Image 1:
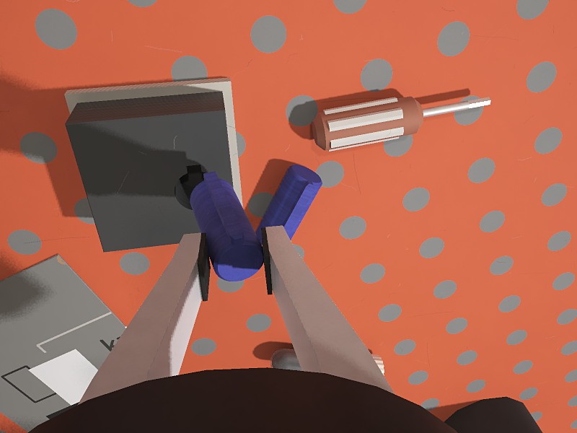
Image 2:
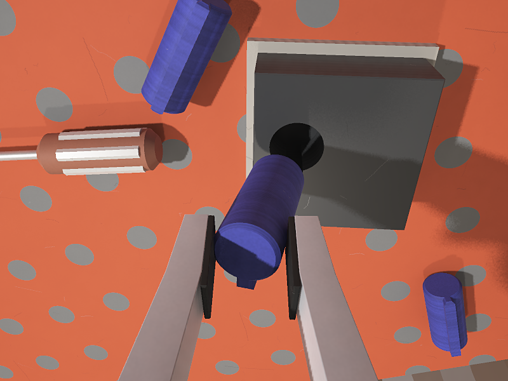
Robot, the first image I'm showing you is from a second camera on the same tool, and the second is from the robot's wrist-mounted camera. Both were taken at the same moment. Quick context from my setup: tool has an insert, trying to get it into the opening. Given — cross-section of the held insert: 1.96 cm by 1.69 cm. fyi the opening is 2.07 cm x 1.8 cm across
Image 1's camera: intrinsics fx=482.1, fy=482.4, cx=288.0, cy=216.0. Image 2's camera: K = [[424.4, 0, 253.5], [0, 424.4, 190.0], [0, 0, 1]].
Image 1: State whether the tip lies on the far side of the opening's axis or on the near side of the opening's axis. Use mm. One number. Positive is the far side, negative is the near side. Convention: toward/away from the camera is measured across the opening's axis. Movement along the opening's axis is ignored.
-4.8
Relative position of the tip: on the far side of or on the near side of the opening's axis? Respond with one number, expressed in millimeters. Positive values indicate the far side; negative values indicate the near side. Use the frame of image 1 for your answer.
-4.8
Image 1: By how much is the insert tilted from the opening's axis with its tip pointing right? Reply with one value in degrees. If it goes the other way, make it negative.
-11
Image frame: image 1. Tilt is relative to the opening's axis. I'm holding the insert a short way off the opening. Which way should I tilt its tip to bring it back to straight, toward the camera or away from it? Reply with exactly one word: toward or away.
away
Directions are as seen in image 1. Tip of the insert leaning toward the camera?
Yes
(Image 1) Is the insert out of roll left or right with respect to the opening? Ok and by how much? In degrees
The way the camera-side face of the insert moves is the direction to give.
0 deg
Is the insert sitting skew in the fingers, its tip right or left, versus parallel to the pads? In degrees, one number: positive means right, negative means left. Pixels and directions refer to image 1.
-14
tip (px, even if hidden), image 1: (211, 196)
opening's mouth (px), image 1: (197, 191)
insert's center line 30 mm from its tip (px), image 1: (232, 244)
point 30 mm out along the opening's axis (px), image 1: (197, 234)
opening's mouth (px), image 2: (296, 147)
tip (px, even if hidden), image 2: (277, 177)
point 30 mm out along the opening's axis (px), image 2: (299, 199)
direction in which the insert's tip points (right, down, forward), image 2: [0.24, -0.48, 0.84]
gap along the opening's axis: 12.4 mm
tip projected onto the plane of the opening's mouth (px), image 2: (278, 158)
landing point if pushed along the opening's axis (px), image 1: (211, 180)
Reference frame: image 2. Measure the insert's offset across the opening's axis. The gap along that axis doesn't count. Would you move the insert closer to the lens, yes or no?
Yes
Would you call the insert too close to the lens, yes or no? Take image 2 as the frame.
No
